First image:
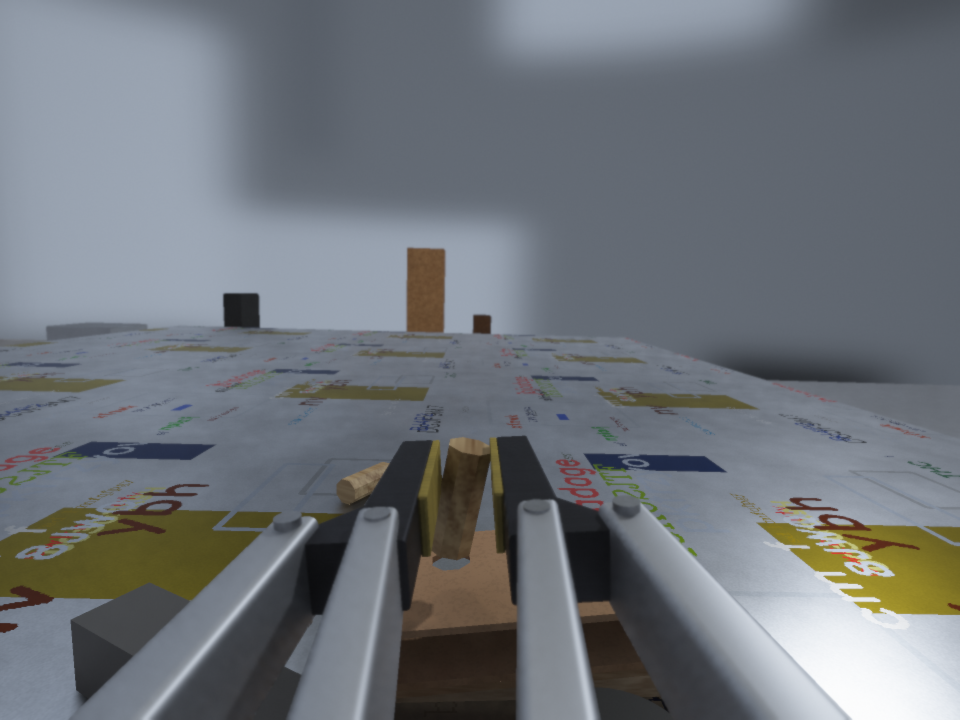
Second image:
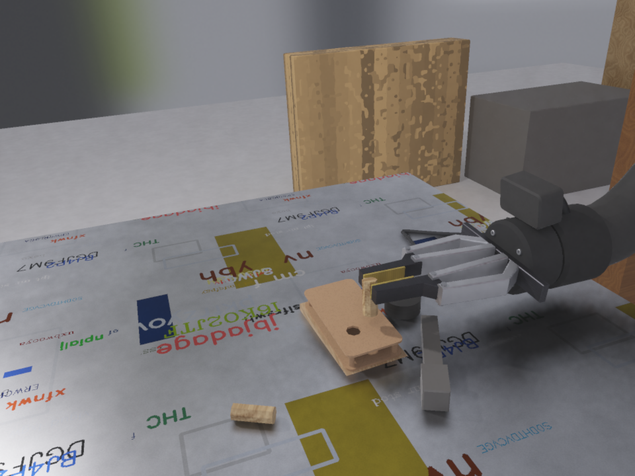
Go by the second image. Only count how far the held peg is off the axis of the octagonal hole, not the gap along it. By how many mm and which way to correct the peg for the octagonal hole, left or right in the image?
13.0 mm left

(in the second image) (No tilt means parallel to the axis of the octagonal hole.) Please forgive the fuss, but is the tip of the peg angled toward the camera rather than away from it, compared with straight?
Yes

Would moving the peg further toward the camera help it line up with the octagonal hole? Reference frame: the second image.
Yes

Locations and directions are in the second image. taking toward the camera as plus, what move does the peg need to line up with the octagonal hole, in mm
+7.1 mm

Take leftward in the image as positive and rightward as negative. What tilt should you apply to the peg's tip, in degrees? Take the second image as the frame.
3°
